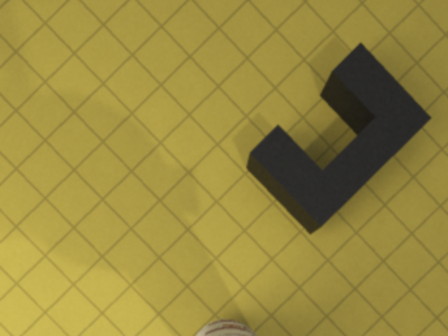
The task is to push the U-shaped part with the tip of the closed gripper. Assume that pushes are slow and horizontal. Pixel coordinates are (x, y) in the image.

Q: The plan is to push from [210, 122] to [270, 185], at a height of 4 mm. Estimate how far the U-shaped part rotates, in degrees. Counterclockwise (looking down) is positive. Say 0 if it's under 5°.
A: 33
